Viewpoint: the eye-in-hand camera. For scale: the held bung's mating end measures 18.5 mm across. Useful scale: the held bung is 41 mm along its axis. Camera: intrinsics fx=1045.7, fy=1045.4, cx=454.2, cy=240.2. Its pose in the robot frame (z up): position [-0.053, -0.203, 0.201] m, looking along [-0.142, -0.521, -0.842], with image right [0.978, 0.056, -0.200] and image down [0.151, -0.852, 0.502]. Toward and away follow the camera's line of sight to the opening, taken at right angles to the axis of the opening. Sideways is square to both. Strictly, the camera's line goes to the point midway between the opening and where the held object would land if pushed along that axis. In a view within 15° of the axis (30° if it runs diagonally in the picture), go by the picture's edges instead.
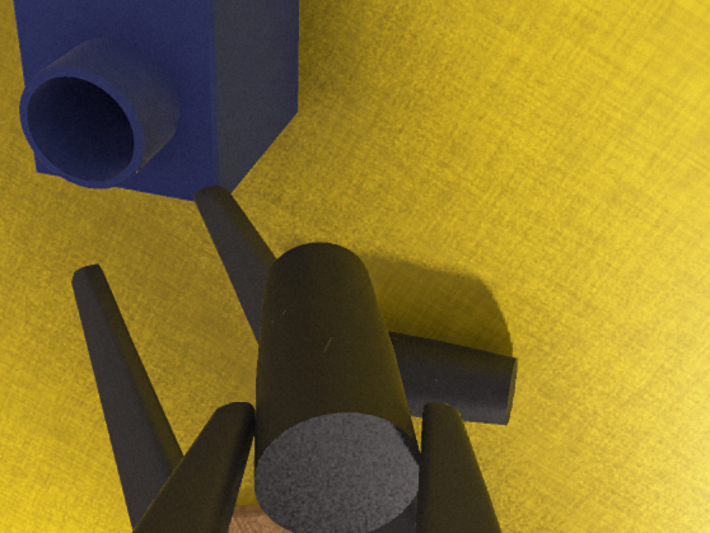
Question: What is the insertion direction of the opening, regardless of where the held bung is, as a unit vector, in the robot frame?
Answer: [0.00, 0.00, -1.00]

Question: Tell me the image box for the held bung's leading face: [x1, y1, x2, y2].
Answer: [264, 242, 369, 330]

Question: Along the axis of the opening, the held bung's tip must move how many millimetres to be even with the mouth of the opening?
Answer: 17.5 mm

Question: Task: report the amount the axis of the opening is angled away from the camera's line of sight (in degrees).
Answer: 40 degrees

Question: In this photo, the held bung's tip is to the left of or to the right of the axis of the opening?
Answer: Right

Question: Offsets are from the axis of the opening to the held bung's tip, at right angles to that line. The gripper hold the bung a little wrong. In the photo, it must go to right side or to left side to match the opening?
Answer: Left side

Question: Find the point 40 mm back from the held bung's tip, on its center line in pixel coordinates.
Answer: (339, 474)

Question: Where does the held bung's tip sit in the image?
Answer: (317, 287)

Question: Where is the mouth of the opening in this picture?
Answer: (80, 130)

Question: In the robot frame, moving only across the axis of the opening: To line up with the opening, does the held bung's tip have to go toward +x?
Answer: No

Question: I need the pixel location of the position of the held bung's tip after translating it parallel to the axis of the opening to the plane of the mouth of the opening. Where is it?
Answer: (351, 229)

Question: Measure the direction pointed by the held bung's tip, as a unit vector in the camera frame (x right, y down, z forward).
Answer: [-0.17, -0.51, 0.84]

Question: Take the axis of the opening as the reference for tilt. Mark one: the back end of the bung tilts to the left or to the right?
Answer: right

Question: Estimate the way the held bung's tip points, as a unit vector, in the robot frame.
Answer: [-0.37, -0.02, -0.93]

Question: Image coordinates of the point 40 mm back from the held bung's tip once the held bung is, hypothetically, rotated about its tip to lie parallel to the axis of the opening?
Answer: (211, 472)
